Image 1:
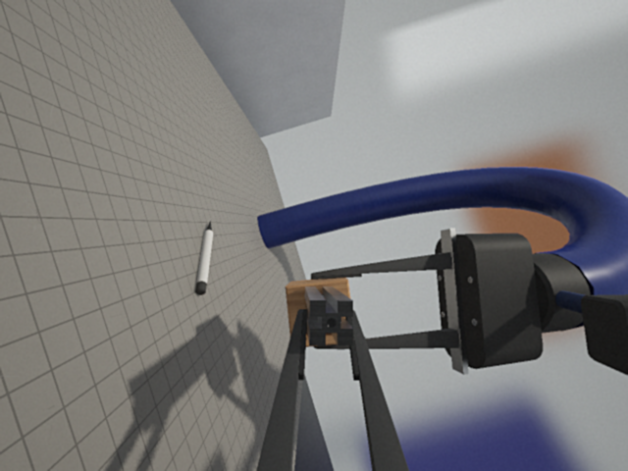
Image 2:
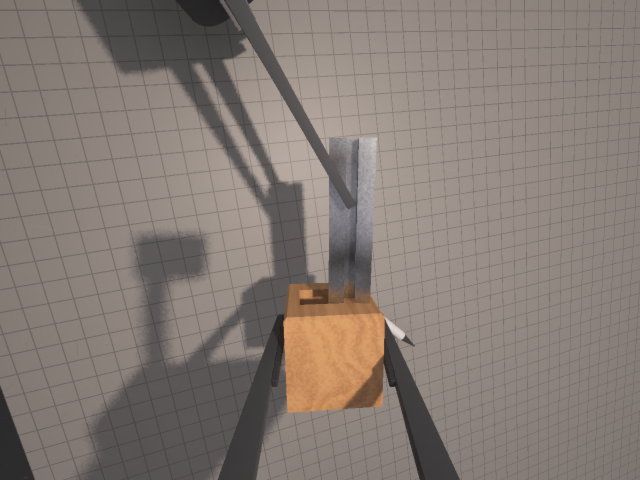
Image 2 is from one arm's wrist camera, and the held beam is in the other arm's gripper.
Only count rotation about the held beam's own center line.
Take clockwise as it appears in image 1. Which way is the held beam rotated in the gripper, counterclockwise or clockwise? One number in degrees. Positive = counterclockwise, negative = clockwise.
0
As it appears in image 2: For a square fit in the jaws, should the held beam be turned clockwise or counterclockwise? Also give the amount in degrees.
0°
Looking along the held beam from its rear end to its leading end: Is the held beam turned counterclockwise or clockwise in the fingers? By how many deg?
0°
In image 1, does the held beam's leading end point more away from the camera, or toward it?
Away
